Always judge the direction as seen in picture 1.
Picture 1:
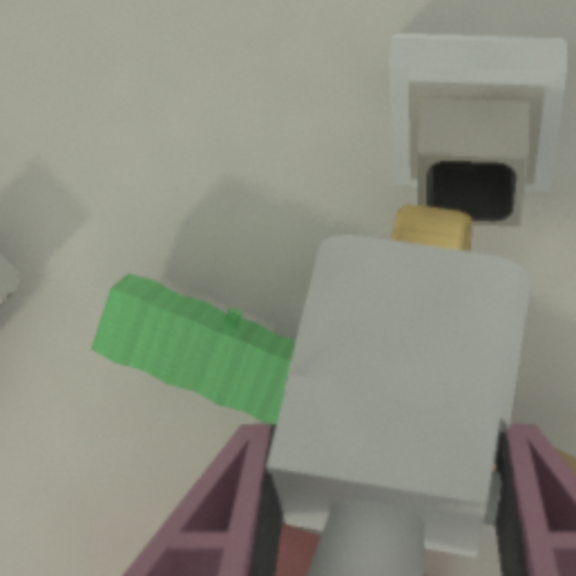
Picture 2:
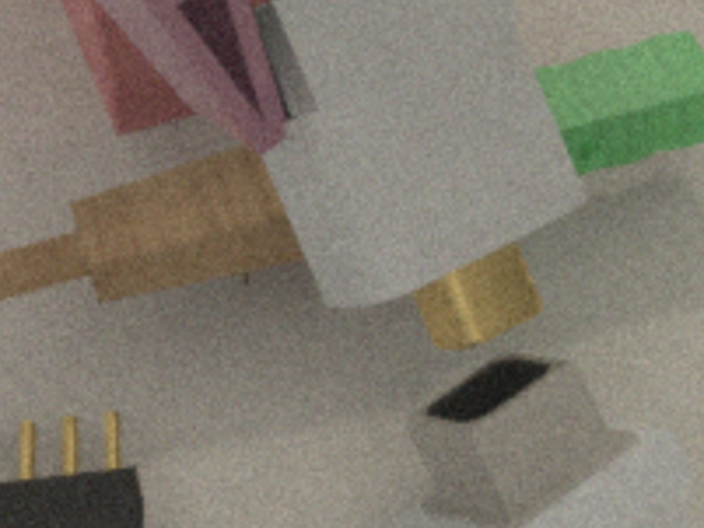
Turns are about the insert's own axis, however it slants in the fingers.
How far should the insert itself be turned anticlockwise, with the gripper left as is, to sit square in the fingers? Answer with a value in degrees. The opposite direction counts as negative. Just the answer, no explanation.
-1
